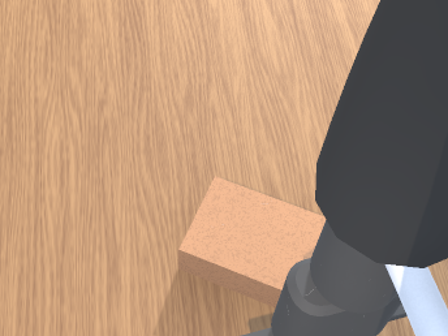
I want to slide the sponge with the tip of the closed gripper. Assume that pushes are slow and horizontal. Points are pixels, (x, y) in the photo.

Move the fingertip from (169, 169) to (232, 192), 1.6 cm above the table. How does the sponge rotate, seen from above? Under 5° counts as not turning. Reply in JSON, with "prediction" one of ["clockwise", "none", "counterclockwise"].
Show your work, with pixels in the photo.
In the photo, it goes mostly right.
The center of mass is at (263, 247).
The push's line passes above the center of mass.
Pushing right, above the center of mass, turns it clockwise.
Answer: {"prediction": "clockwise"}
